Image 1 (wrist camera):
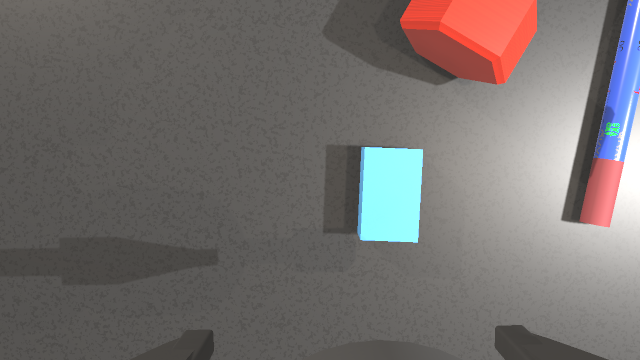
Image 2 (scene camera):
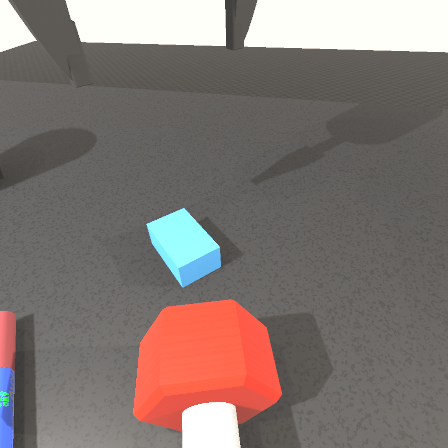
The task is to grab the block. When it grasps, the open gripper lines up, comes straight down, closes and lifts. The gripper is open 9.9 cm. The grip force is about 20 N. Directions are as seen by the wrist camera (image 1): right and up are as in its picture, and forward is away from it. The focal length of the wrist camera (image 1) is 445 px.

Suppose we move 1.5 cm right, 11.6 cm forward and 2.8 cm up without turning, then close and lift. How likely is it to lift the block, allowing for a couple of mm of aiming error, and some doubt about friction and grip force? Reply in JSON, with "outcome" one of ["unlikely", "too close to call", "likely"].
{"outcome": "likely"}
